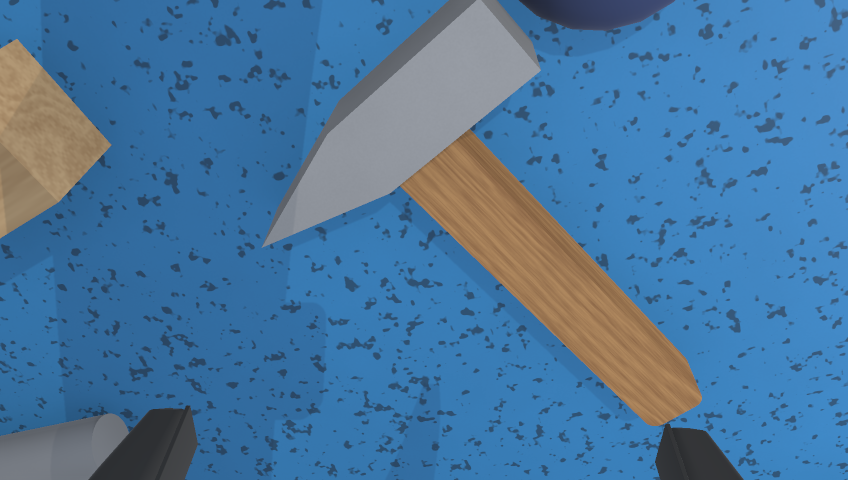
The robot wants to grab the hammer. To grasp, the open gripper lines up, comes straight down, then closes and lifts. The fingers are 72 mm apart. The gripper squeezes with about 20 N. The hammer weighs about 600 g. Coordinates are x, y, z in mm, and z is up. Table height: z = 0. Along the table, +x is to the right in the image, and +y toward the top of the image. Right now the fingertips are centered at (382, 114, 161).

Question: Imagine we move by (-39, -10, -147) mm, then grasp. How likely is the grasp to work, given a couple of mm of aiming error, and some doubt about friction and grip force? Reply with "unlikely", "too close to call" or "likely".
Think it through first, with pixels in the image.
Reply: Open fingertips: (213, 114) and (429, 121)
Their height above the table: 13 mm
Way in: a finger hits the hammer at (428, 128).
Answer: unlikely

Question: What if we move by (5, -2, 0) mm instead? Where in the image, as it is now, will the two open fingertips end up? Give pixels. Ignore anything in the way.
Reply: (230, 435) and (691, 452)

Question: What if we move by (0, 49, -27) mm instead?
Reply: (192, 59) and (672, 75)

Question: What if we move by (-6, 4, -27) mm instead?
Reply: (203, 302) and (596, 316)

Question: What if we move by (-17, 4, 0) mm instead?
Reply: (82, 401) and (554, 419)
